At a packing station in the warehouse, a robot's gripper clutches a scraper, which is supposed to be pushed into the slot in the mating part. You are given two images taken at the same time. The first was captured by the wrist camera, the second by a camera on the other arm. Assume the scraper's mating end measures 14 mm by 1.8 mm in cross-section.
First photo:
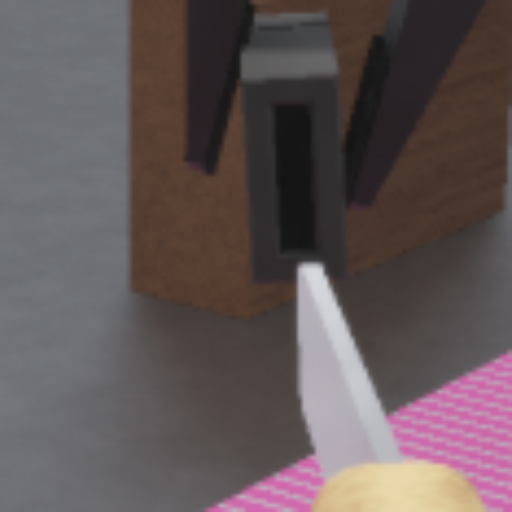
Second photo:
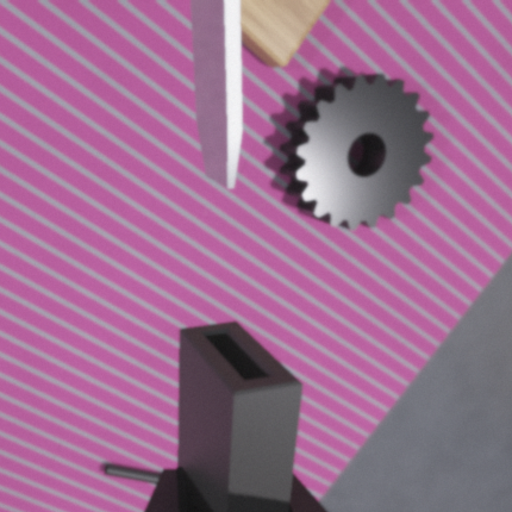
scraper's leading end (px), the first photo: (303, 314)
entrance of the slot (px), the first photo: (294, 180)
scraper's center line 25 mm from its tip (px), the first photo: (328, 385)
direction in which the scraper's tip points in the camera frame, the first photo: [-0.08, -0.25, 0.96]
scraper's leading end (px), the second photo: (219, 181)
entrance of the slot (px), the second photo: (236, 352)
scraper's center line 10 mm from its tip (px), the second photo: (216, 110)
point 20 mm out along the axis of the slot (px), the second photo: (243, 223)
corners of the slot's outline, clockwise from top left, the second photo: (205, 332), (227, 329), (271, 374), (246, 378)
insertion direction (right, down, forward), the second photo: [0.00, 0.89, 0.45]
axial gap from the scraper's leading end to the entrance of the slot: 24.1 mm
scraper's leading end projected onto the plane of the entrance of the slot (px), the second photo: (213, 329)
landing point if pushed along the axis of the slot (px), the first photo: (299, 261)

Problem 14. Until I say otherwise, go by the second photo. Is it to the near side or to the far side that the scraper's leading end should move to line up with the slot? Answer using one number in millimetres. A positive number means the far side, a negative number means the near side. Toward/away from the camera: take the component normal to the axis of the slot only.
-8.2

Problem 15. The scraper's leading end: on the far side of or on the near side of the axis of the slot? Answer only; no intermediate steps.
far side

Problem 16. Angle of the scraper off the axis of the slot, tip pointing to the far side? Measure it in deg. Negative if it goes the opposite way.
1

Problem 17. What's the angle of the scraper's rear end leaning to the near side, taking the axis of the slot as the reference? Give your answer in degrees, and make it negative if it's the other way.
1

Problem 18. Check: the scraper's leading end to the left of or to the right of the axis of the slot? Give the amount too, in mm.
3.8 mm left

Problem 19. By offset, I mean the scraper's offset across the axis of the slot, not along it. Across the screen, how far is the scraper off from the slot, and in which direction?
3.8 mm to the left

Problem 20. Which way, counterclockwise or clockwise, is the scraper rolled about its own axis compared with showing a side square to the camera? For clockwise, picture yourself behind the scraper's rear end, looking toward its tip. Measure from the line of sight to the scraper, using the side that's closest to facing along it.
counterclockwise

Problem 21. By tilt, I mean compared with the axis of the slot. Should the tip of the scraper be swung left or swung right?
It should be swung left.

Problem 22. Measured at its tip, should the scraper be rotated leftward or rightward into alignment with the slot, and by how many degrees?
Leftward, 4°
